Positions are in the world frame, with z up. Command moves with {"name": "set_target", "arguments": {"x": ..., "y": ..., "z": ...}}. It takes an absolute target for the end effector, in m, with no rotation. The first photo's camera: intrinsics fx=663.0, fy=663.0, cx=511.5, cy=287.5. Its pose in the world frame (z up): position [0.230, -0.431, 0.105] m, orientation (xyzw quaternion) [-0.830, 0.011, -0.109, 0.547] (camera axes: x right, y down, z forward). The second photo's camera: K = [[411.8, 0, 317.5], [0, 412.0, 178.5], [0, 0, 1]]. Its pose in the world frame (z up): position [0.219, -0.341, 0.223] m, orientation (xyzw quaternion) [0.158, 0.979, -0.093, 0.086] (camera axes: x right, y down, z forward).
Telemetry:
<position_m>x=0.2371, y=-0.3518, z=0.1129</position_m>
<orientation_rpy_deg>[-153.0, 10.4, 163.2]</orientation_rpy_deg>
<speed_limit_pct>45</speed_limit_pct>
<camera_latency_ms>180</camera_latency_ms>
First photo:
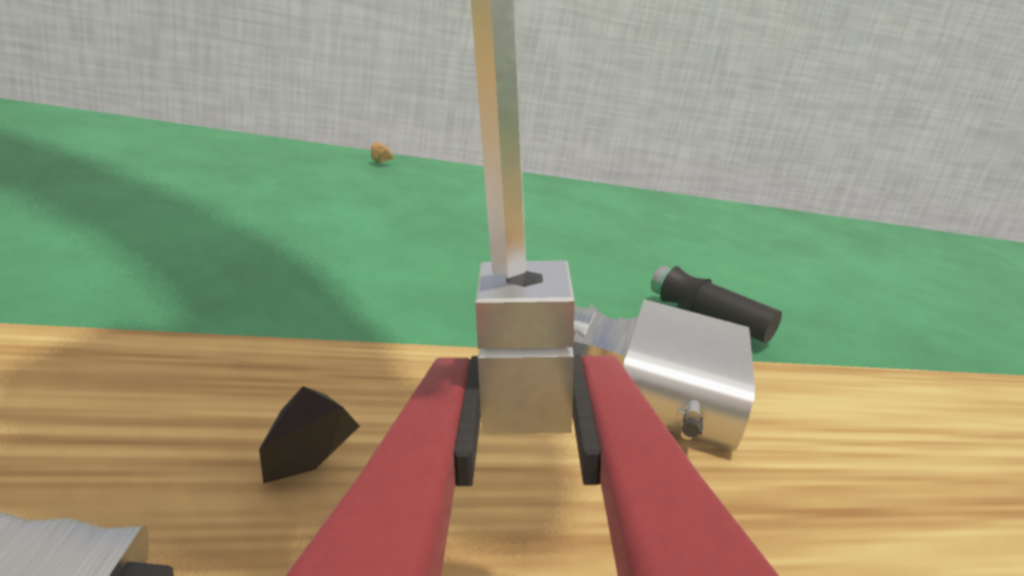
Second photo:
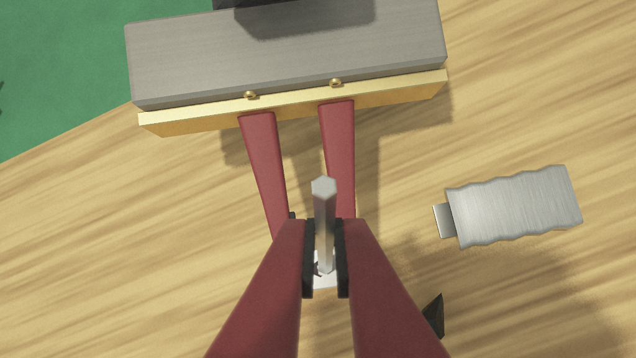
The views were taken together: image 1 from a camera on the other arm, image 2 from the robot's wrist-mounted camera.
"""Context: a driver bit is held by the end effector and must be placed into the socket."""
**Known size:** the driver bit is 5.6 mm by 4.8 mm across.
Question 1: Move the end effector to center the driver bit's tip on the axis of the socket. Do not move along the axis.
{"name": "set_target", "arguments": {"x": 0.2393, "y": -0.3519, "z": 0.1133}}
